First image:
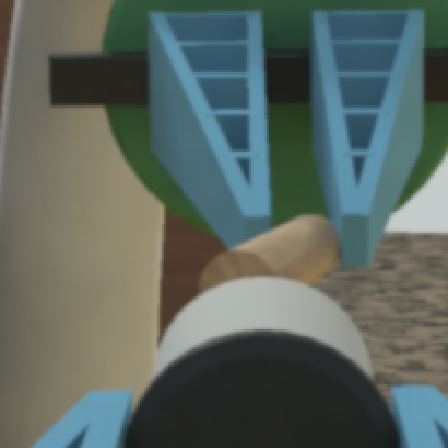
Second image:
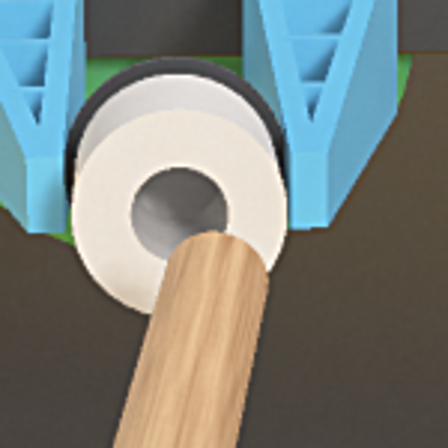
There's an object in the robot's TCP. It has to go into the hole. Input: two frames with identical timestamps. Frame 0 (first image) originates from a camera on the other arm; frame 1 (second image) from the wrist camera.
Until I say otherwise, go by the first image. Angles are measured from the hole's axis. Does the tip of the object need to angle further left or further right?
Further right
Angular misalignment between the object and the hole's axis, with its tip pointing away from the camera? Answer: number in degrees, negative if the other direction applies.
-11.5
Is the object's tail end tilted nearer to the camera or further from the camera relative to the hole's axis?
further
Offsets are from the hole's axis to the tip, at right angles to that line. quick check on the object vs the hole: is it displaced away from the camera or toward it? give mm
toward the camera, 0.9 mm
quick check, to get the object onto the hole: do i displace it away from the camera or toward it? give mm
away from the camera, 0.9 mm
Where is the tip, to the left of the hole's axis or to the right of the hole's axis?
left
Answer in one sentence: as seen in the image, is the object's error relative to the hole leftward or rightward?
Its error is leftward.
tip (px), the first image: x=238, y=291
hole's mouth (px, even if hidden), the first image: x=262, y=382
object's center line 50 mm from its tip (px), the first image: x=294, y=255
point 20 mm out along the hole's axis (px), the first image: x=262, y=320
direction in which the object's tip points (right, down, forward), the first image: [-0.12, -0.04, -0.99]
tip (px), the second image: x=216, y=278
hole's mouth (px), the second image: x=179, y=214
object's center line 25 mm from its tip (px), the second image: x=182, y=414
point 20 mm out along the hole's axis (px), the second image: x=183, y=265
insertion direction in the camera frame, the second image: [-0.04, -0.23, 0.97]
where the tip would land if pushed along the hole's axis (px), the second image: x=207, y=205
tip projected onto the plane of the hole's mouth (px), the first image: x=234, y=374
